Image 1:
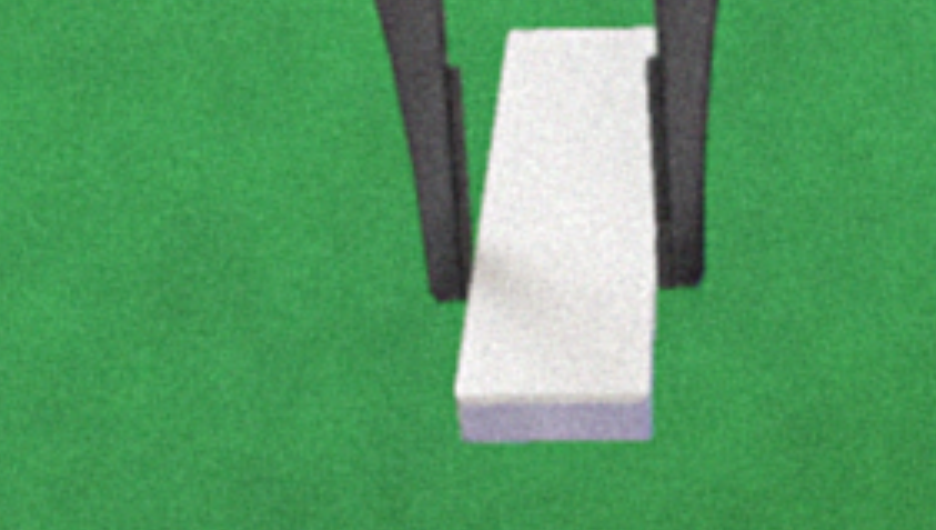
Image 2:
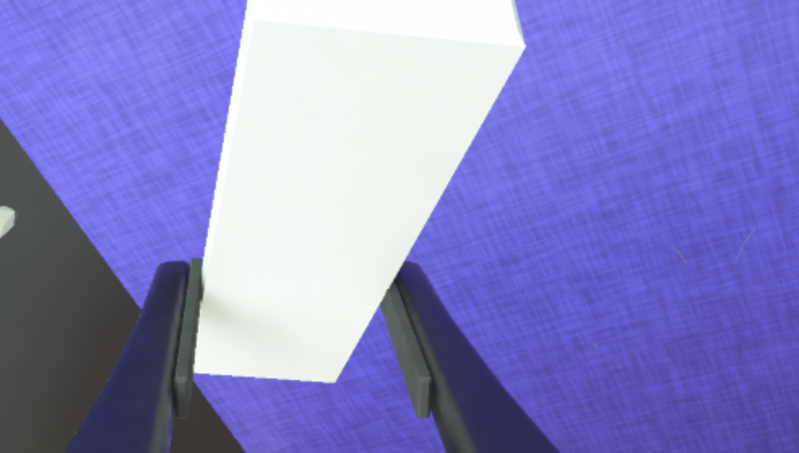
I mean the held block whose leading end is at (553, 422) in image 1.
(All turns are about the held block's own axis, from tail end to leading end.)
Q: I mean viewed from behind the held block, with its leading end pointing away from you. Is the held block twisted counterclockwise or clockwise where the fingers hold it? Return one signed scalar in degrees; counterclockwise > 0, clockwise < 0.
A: -2
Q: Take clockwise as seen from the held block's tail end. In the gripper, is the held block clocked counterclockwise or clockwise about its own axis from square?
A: Clockwise
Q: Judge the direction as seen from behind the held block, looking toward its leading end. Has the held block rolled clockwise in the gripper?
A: Yes
